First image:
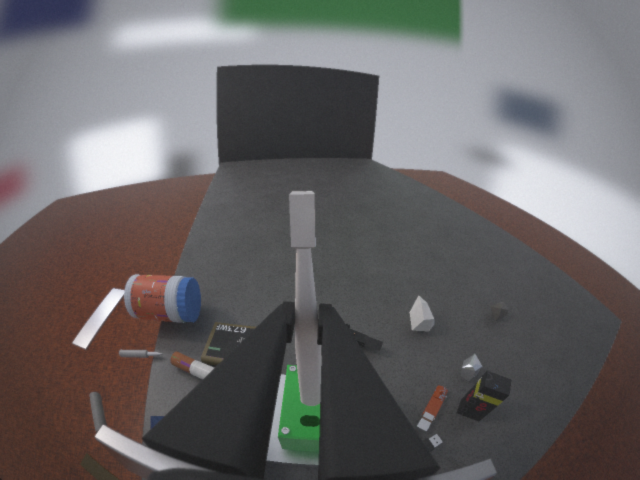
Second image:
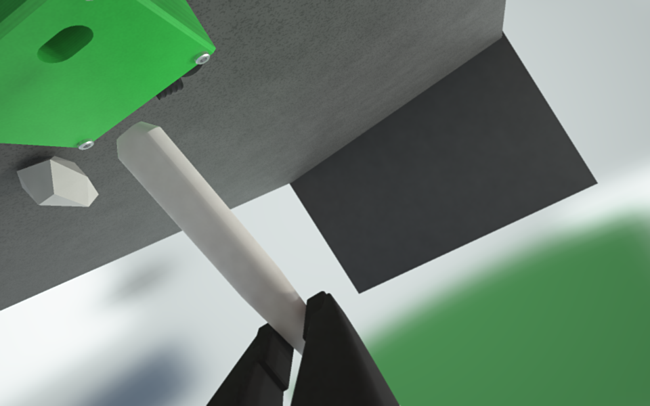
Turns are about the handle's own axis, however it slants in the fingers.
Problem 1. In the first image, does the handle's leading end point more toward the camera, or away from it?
away
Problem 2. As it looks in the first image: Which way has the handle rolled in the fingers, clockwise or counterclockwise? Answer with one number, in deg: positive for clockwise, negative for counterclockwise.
-1
